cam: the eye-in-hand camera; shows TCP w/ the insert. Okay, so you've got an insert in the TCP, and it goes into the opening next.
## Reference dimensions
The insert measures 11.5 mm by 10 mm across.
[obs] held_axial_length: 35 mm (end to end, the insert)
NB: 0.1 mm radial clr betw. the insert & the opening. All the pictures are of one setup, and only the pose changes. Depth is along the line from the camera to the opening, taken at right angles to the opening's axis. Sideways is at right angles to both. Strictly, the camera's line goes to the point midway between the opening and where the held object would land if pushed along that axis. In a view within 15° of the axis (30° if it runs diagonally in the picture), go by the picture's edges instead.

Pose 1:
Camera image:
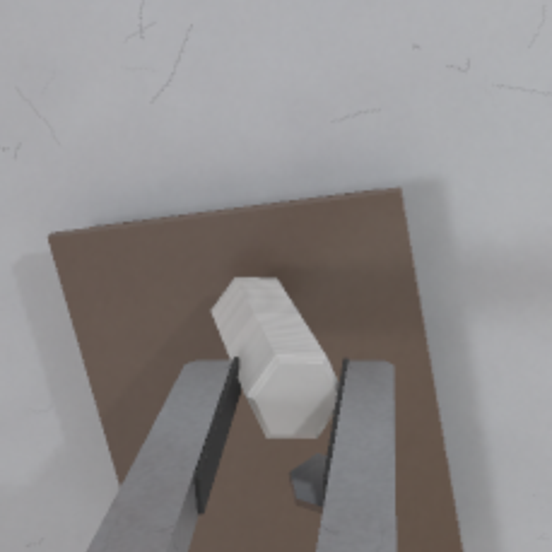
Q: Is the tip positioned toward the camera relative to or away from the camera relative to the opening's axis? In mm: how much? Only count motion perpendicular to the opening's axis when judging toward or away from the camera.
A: toward, 29.1 mm
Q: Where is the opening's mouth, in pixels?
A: x=324, y=485
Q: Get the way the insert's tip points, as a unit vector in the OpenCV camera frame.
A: [-0.30, -0.19, 0.93]

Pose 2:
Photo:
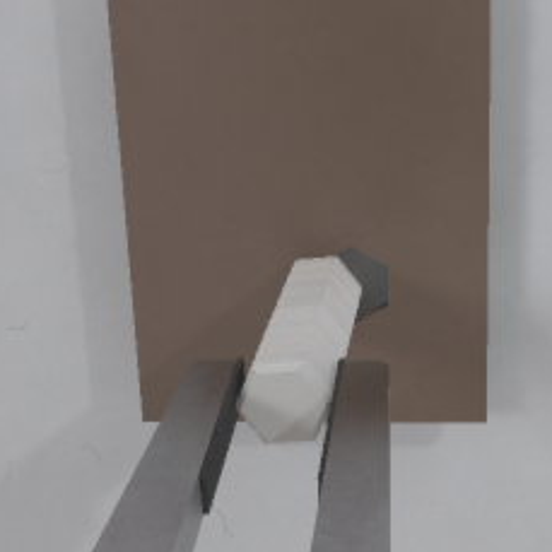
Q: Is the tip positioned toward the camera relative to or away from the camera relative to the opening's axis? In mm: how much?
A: away, 1.1 mm
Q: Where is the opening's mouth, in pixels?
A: x=351, y=286
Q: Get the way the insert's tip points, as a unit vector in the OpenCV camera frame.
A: [0.03, -0.30, 0.95]

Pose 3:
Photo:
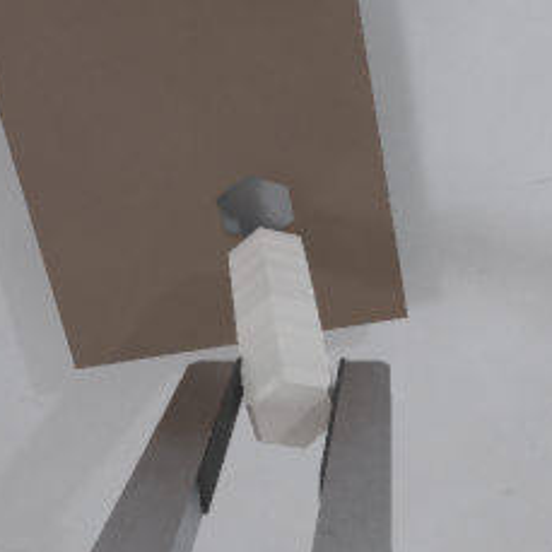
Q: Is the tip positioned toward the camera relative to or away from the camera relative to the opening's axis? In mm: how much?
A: away, 3.0 mm
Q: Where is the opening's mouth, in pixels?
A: x=255, y=211
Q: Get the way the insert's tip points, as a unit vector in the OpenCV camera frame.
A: [-0.21, -0.46, 0.86]

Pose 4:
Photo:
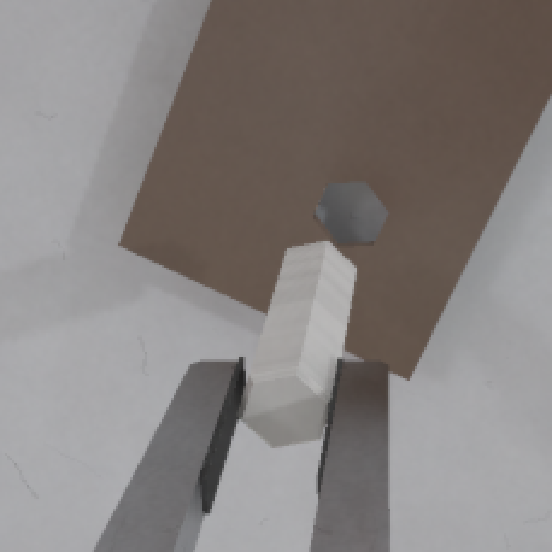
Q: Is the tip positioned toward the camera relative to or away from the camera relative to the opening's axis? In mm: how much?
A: away, 3.1 mm
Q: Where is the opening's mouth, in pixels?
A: x=350, y=214
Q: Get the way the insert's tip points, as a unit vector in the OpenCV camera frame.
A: [0.01, -0.38, 0.92]

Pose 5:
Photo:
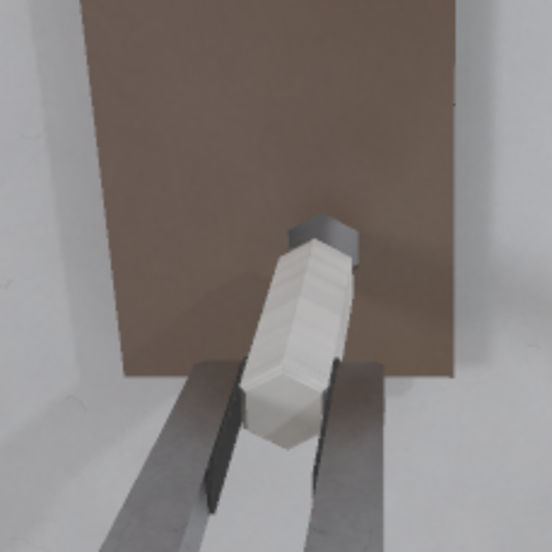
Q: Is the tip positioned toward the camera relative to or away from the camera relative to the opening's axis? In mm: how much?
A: 0.0 mm
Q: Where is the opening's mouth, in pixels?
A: x=322, y=249
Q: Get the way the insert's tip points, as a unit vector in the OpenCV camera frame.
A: [0.01, -0.38, 0.92]
